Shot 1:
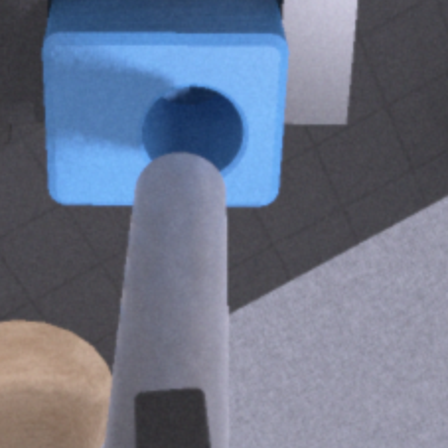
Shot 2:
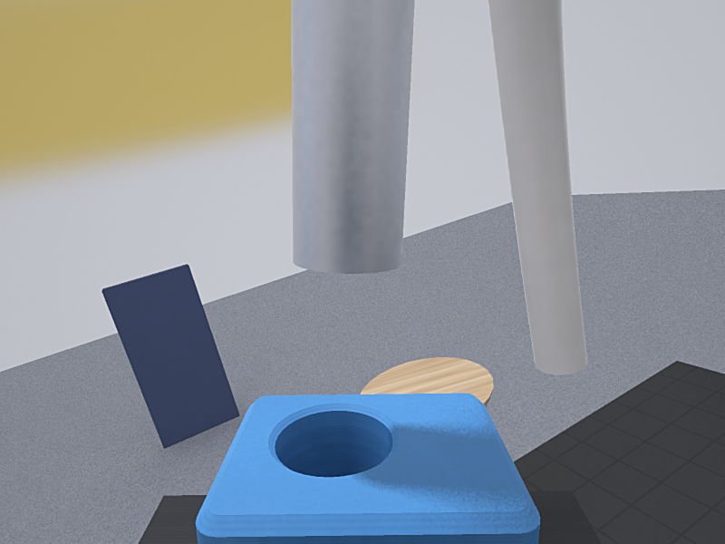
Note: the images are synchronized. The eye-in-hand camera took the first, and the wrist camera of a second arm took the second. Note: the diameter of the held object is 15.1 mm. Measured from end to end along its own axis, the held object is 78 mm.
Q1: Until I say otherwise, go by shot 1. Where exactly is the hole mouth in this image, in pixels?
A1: (192, 136)

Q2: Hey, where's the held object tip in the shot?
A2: (180, 194)

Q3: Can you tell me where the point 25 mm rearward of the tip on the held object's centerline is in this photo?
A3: (175, 274)

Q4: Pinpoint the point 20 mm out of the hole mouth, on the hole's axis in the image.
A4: (195, 185)

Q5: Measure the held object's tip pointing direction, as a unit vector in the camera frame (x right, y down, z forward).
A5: [0.05, -0.57, 0.82]

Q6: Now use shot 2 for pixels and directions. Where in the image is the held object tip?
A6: (347, 261)

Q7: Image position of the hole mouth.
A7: (334, 435)

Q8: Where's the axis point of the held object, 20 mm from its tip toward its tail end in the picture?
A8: (350, 110)

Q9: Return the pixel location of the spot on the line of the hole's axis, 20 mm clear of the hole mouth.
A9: (330, 317)

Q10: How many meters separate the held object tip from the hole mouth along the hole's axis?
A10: 0.0292 m

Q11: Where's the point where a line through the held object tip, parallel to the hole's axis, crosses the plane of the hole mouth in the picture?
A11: (351, 446)

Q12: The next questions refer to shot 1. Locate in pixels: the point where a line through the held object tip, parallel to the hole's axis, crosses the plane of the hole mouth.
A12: (177, 120)

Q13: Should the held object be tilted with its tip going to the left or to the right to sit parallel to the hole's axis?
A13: Left

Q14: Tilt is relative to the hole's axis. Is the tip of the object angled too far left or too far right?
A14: Too far right

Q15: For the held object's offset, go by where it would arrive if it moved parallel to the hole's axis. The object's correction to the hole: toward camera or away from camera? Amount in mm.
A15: Away from camera, 3.3 mm.

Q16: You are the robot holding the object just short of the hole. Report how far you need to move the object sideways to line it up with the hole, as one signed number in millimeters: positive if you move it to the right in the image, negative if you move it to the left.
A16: +2.7 mm

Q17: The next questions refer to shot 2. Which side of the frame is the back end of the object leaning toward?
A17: Right

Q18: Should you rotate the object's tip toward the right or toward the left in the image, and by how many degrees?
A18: Toward the right, 2.4°
